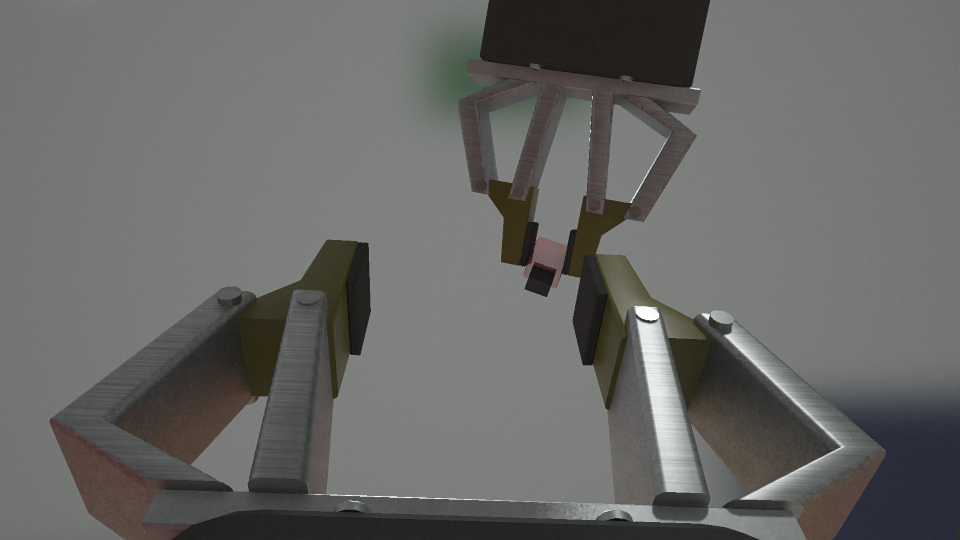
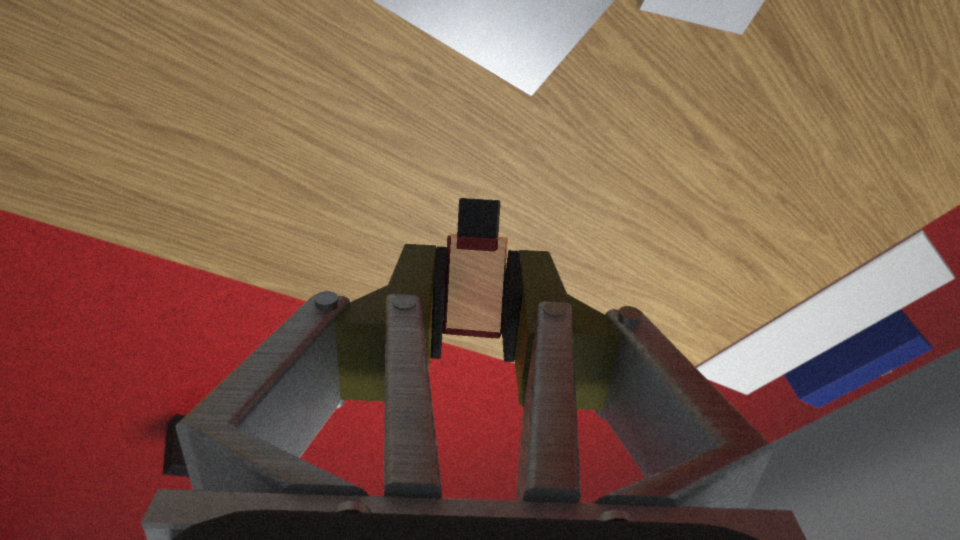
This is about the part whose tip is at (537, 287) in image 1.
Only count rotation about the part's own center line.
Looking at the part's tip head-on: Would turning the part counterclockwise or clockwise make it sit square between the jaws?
counterclockwise
